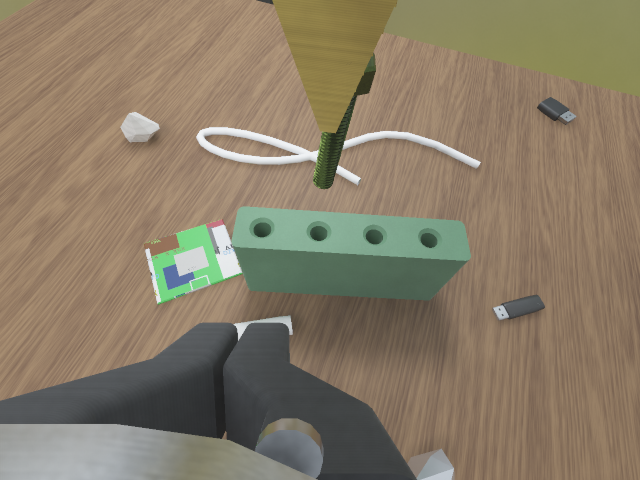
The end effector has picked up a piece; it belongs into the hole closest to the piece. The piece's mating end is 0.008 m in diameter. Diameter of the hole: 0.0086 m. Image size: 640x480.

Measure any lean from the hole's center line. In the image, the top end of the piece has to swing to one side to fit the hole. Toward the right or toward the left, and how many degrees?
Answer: Toward the left, 6°
